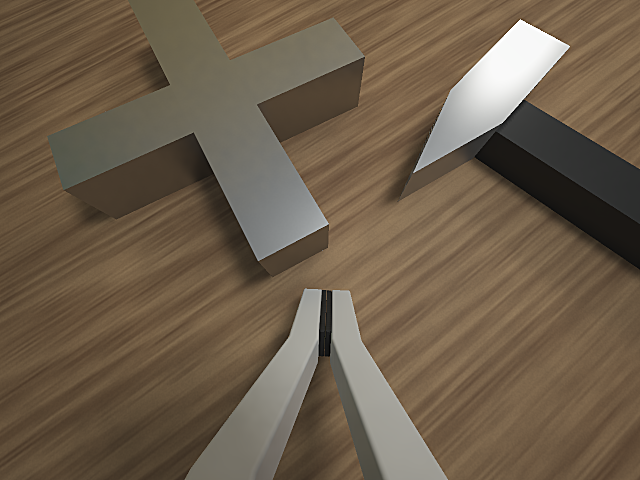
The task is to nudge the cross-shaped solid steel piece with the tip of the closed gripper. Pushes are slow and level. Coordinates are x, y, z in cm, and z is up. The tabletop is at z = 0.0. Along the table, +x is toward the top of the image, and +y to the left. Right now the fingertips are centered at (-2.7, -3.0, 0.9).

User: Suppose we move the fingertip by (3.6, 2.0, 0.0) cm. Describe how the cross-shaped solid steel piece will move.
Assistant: It slides along with almost no turn.

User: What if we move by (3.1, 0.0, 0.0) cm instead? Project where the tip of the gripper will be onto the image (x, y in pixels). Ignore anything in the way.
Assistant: (325, 230)

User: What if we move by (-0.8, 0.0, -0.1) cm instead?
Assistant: (326, 320)
